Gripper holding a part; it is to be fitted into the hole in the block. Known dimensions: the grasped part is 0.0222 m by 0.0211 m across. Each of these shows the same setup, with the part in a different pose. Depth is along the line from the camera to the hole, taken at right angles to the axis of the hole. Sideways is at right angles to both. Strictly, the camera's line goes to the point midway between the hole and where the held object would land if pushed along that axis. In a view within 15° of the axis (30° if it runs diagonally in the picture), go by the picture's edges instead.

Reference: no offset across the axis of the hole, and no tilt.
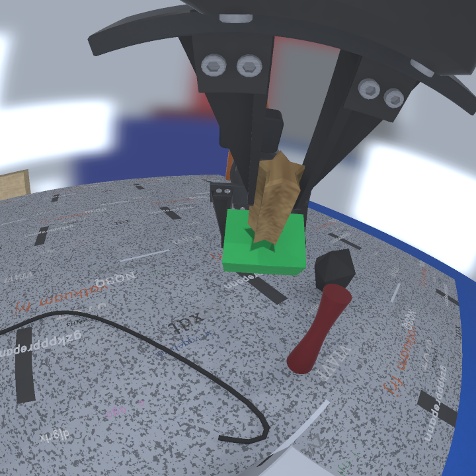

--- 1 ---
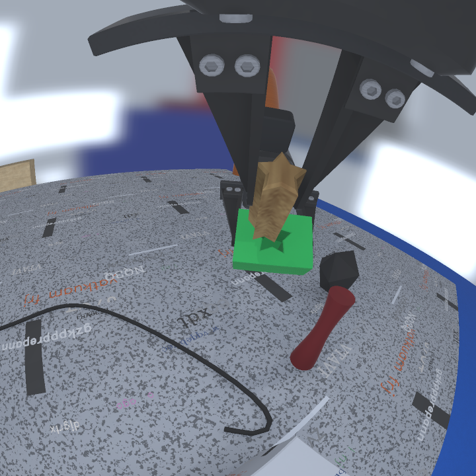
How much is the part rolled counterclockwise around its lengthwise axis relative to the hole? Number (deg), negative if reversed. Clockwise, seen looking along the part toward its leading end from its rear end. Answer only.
-2
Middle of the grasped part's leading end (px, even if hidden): (264, 227)
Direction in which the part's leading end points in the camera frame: [0.00, 0.32, 0.95]
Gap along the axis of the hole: 11.4 mm

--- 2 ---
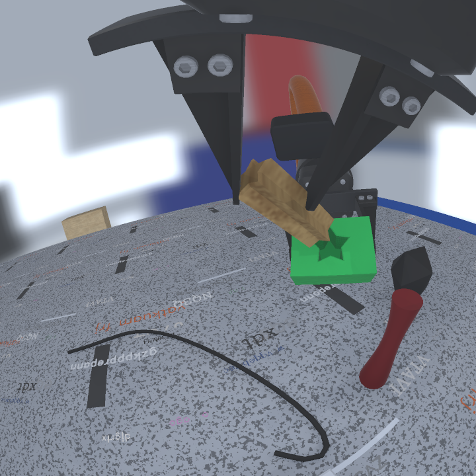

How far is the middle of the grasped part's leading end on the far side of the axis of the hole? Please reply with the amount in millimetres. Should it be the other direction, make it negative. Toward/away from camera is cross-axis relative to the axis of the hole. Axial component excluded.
3.8

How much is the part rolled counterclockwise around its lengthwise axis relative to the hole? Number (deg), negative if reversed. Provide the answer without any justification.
3
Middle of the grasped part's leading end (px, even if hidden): (319, 231)
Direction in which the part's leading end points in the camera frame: [0.74, 0.39, 0.55]
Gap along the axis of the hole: 11.5 mm
